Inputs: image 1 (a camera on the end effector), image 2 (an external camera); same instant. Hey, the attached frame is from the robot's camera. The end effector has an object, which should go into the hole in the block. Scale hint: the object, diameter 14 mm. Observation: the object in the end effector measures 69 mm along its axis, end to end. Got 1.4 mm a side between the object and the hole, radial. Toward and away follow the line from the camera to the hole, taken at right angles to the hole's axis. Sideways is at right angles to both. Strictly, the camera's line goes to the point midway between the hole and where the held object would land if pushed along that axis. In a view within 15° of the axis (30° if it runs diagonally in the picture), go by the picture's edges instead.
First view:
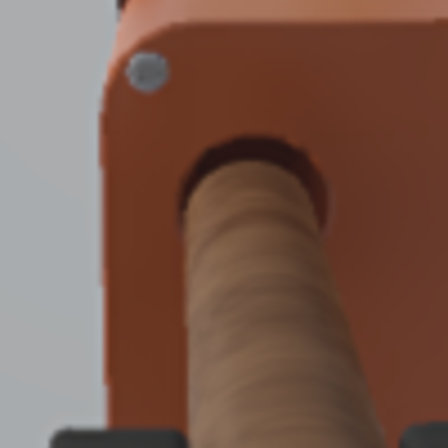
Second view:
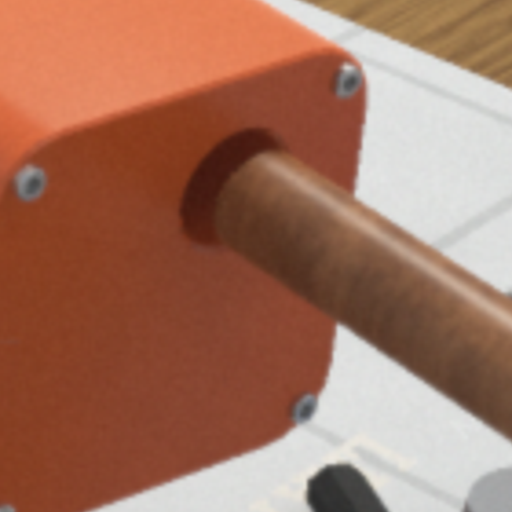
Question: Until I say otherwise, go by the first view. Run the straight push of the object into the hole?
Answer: Yes. It's lined up and straight, so push it straight in.
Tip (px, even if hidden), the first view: (249, 219)
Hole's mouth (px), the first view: (255, 209)
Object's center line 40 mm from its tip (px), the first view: (276, 384)
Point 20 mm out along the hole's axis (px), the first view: (267, 276)
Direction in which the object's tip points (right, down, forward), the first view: [0.00, -0.16, 0.99]
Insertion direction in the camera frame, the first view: [0.00, -0.16, 0.99]
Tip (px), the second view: (251, 196)
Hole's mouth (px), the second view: (235, 191)
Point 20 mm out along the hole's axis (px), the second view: (348, 266)
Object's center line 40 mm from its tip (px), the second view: (490, 355)
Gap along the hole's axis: 3.0 mm
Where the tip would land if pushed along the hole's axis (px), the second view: (235, 185)
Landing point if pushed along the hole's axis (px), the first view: (247, 210)
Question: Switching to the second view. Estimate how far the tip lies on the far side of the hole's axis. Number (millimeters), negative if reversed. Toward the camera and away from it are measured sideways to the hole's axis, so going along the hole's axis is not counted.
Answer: -0.6
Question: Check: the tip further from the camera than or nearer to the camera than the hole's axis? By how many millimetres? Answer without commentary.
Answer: Nearer, 0.6 mm
